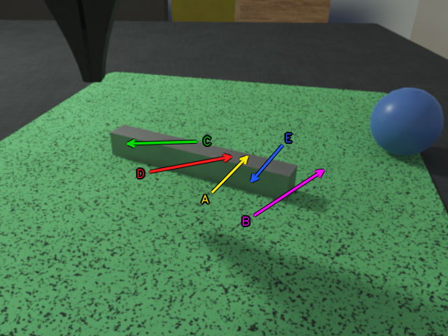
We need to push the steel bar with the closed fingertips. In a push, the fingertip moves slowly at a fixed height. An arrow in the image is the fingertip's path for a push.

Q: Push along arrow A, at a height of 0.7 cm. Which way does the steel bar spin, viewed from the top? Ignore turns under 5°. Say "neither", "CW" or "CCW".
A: CCW
